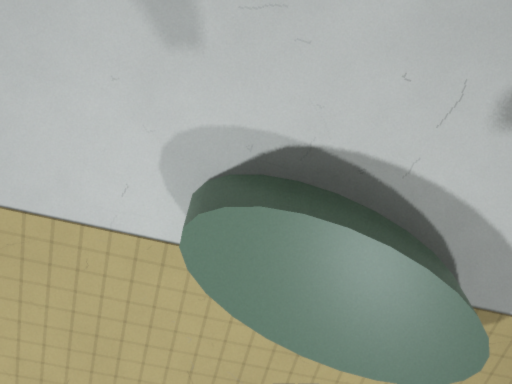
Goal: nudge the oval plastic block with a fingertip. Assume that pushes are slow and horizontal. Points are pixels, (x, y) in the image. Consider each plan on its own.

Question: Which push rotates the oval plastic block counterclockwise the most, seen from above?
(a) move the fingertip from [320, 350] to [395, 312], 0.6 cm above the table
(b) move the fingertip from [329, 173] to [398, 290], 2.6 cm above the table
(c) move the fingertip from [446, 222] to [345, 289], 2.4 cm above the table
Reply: (a)
